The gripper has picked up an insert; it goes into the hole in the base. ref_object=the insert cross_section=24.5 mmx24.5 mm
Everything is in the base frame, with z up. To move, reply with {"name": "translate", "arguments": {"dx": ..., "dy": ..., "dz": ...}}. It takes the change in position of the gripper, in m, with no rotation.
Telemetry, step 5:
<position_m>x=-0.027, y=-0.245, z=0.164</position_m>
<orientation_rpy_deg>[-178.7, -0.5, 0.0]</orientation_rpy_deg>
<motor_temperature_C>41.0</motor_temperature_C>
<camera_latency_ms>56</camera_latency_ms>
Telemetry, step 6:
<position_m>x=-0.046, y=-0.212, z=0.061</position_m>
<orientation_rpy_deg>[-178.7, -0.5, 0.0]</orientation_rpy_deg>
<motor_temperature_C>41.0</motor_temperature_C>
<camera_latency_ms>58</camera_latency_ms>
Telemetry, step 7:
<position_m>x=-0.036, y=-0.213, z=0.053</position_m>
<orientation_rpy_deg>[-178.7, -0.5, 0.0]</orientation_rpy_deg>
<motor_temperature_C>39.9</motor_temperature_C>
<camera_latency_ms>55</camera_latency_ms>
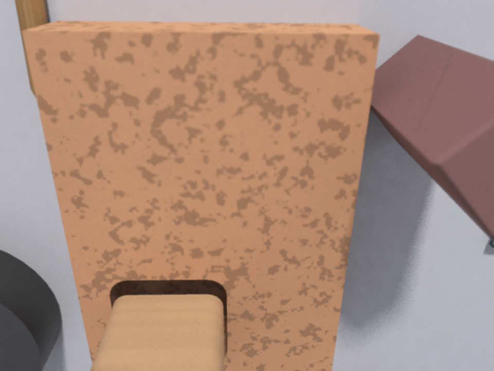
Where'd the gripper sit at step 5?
x=-0.027, y=-0.245, z=0.164
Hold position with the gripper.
{"name": "translate", "arguments": {"dx": 0.000, "dy": 0.000, "dz": 0.000}}
